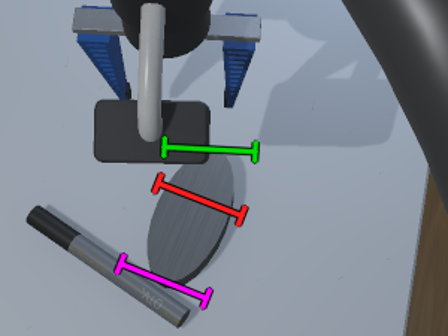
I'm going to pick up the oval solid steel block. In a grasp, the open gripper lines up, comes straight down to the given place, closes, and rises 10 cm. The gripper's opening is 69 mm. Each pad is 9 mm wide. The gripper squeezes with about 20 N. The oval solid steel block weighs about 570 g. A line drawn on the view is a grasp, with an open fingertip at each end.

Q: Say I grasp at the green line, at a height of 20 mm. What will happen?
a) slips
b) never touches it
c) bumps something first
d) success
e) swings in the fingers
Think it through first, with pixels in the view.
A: Open fingertips: [164, 147] and [255, 151]
Way in: clear.
Between the pads: nothing. They close 4 mm short of it.
Answer: b
